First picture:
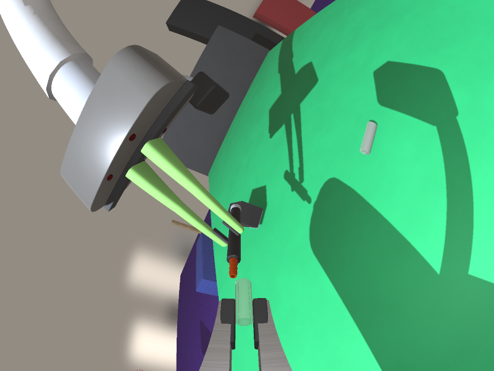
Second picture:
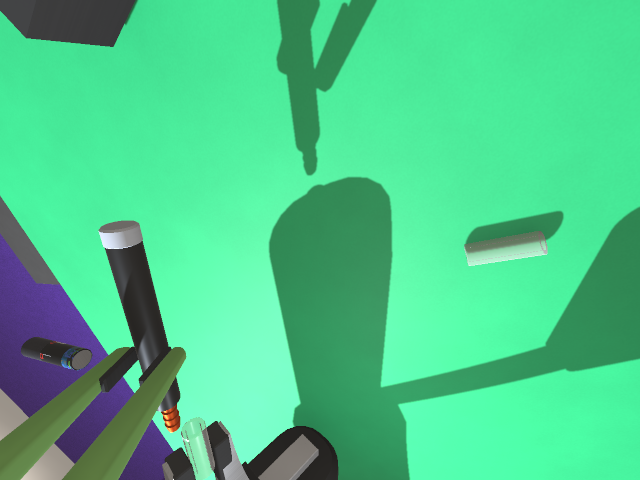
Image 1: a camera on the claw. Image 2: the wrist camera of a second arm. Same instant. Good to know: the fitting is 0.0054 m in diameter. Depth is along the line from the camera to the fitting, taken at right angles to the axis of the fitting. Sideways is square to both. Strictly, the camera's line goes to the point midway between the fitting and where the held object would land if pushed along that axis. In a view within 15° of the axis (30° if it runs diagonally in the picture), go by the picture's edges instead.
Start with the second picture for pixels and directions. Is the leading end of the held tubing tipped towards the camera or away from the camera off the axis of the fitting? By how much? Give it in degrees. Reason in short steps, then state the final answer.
Leading end at [193, 427]
20 mm back along its center line: [201, 459]
If it were straight, that would be at [200, 460]
The difference has a component of 0.2 px away from the camera
At about 2.18 px/mm, that's 0.2 / 2.18 = 0.1 mm
Its rear end leans asin(0.1 / 20) = 0° that way
=> 0°
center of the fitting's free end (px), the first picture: [233, 276]
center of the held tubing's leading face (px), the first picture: [243, 282]
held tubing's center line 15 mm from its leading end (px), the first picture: [243, 304]
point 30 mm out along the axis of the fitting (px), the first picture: [231, 319]
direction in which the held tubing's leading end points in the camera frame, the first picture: [-0.04, -0.41, 0.91]
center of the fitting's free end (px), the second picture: [174, 426]
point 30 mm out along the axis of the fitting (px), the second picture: [187, 476]
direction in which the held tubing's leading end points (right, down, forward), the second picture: [-0.01, -0.92, -0.38]
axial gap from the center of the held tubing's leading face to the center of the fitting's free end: 5.8 mm
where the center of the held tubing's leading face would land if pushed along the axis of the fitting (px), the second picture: [190, 417]
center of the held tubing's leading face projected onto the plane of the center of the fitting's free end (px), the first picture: [243, 275]
